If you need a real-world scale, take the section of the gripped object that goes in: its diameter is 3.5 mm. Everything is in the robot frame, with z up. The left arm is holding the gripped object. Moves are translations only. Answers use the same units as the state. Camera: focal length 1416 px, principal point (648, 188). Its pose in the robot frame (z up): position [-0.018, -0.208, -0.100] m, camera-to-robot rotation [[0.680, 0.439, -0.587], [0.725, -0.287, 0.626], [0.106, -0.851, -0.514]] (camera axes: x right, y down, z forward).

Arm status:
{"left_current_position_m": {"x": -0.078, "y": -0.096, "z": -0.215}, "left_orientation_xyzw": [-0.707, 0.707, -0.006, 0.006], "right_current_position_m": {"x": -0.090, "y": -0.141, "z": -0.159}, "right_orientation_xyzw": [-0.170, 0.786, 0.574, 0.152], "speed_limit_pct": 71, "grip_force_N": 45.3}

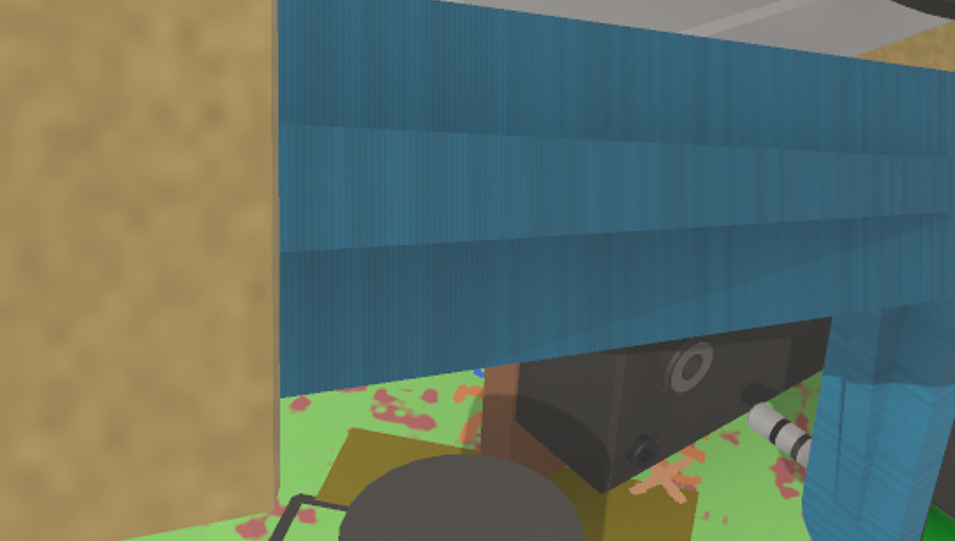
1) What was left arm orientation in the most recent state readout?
[-0.707, 0.707, -0.006, 0.006]
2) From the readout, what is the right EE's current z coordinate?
-0.159
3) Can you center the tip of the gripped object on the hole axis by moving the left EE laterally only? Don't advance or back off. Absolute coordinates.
{"x": -0.078, "y": -0.096, "z": -0.215}
